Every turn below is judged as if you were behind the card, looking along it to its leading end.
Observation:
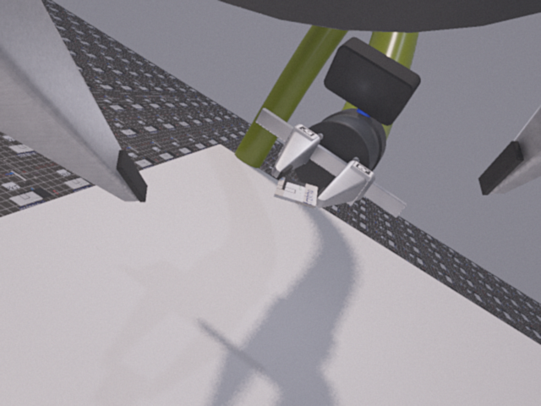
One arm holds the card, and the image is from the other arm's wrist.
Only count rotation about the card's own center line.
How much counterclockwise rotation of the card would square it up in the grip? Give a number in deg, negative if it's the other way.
15
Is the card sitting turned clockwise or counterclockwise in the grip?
clockwise
